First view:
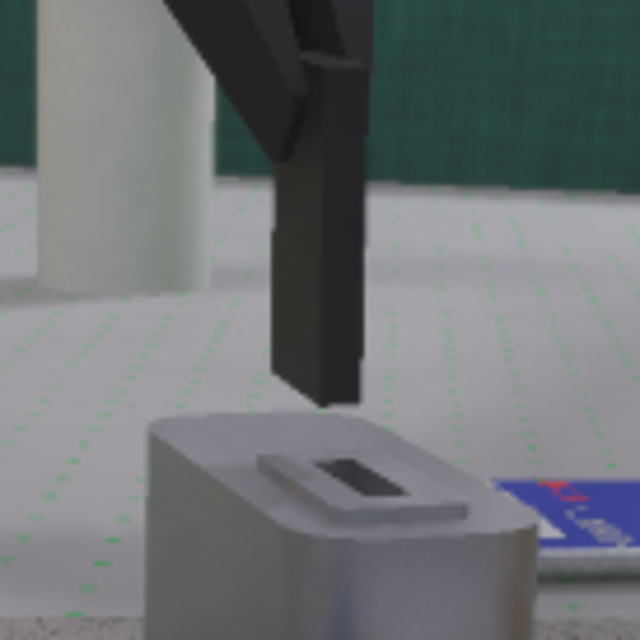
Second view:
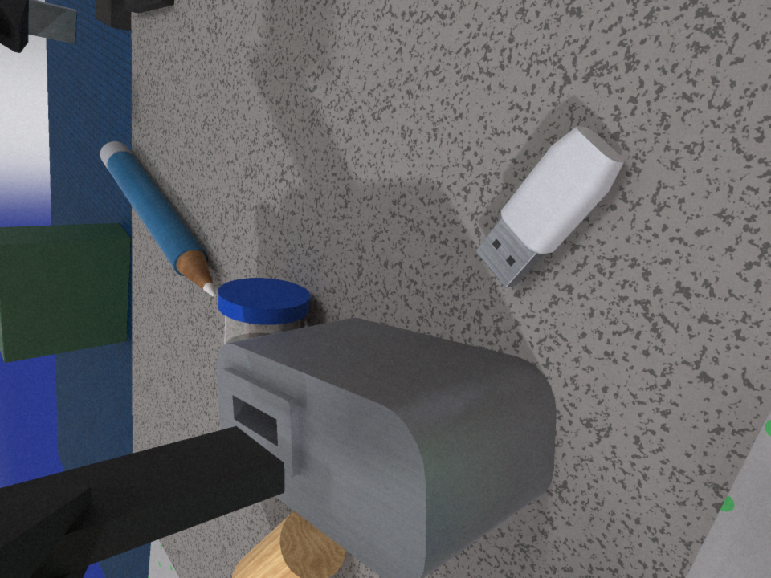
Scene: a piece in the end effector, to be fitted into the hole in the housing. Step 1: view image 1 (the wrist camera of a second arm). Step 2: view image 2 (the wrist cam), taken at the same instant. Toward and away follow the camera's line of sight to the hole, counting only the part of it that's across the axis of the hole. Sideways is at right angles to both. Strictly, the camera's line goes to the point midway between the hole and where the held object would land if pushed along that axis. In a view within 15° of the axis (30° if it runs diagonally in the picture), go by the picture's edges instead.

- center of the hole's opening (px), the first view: (359, 477)
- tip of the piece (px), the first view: (315, 388)
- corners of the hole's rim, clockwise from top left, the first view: (308, 461), (353, 459), (413, 494), (365, 497)
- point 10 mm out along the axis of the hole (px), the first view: (362, 407)
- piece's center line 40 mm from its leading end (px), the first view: (319, 116)
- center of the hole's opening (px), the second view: (253, 419)
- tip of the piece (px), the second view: (259, 456)
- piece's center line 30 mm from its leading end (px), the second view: (108, 504)
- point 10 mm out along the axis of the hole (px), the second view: (216, 431)
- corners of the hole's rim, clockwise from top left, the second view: (232, 394), (276, 419), (277, 446), (233, 419)
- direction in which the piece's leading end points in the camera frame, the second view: [0.76, -0.08, 0.64]
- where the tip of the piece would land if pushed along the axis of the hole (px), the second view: (294, 443)
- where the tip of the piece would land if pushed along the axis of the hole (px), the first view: (313, 449)

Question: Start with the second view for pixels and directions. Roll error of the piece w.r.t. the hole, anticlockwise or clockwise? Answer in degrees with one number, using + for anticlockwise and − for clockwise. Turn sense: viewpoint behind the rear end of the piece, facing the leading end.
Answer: -1

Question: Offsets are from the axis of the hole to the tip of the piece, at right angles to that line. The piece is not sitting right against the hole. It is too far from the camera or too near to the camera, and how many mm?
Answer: Too near to the camera, by 16.9 mm.

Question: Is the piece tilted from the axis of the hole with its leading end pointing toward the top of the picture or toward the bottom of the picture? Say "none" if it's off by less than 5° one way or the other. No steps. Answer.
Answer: none

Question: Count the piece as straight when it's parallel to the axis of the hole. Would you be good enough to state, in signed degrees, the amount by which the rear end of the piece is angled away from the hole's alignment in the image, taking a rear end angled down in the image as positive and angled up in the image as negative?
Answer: -3°

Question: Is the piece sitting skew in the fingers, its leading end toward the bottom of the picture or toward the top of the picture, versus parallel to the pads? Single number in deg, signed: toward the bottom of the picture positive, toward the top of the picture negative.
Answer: +2

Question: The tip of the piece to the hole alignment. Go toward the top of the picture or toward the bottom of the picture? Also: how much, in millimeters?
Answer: up, 8.6 mm

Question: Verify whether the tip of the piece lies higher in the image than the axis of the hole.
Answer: no
